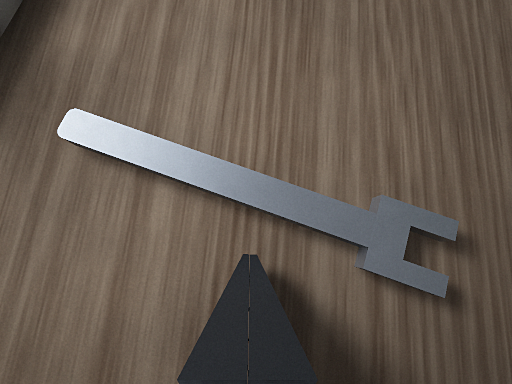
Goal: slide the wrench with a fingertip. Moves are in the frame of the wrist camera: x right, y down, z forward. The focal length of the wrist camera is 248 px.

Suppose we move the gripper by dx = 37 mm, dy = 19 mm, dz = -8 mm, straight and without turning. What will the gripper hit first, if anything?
Nothing
